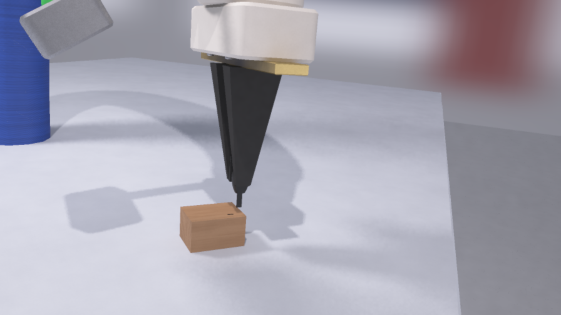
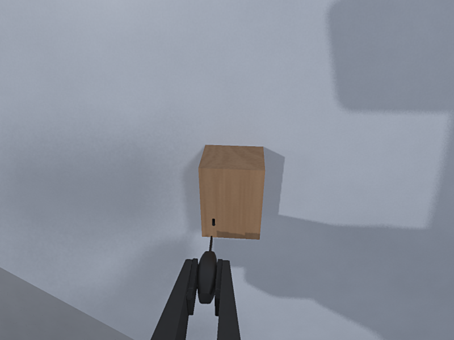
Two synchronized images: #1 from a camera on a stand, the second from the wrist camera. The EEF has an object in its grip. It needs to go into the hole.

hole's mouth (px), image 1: (230, 214)
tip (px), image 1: (238, 207)
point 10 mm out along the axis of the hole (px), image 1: (231, 200)
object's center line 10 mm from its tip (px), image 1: (239, 193)
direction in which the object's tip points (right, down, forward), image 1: [-0.08, 0.97, 0.24]
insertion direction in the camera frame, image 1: [-0.08, 0.96, 0.28]
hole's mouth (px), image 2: (213, 222)
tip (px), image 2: (211, 238)
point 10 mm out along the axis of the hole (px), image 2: (211, 237)
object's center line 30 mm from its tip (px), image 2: (205, 295)
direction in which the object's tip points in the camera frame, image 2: [0.04, -0.52, 0.85]
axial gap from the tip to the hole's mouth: 0.49 cm
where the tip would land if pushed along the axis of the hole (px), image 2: (212, 231)
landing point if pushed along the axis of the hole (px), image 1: (238, 213)
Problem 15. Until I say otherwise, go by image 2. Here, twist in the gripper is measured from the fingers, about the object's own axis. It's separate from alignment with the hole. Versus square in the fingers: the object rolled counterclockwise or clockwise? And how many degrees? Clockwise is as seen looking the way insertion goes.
Can't tell exactly from this view: probably between 25 degrees clockwise and 11 degrees counterclockwise. I'd look again from closer, or from another side.
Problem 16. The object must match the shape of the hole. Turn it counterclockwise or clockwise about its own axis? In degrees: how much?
Hard to tell from this view: probably between 14 degrees clockwise and 22 degrees counterclockwise. I'd look again from closer, or from another side.
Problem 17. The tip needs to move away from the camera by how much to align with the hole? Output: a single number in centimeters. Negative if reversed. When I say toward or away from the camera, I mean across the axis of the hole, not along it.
-0.57
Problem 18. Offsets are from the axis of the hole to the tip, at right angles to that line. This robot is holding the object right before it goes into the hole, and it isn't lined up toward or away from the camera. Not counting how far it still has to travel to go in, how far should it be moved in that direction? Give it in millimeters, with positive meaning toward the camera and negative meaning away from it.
+5.7 mm
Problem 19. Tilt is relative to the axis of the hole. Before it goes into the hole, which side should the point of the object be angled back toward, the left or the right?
It should be angled back toward the right.
